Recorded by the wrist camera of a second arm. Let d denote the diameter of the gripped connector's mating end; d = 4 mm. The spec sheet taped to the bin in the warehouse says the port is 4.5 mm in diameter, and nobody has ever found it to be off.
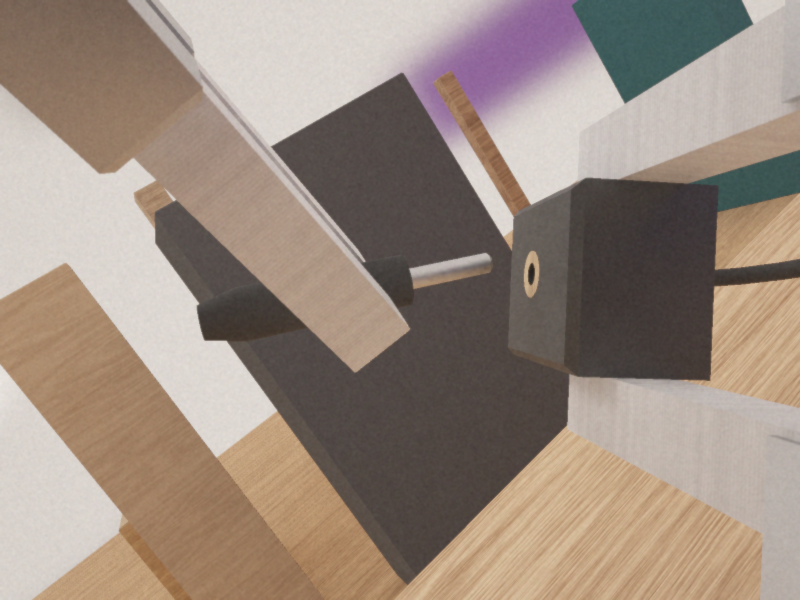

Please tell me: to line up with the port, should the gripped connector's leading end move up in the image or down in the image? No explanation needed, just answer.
Down
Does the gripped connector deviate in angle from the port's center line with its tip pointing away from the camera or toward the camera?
Away
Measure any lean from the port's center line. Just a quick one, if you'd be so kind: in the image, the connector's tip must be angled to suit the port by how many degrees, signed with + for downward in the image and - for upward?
+13°
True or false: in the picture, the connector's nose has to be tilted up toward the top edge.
False
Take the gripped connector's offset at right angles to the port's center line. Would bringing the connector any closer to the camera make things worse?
No
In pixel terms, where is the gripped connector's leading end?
x=489, y=262
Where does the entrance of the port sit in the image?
x=531, y=274
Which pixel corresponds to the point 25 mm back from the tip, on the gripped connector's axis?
x=370, y=287
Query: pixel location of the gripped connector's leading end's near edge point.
x=492, y=262
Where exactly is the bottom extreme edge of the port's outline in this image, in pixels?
x=530, y=285
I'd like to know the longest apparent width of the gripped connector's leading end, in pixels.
14
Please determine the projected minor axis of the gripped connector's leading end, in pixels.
6
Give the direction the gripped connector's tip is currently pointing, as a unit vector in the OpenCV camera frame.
[0.95, -0.21, 0.25]
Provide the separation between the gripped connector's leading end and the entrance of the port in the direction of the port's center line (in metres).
0.0077
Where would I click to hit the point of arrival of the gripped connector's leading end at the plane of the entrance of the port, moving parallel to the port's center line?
x=527, y=264
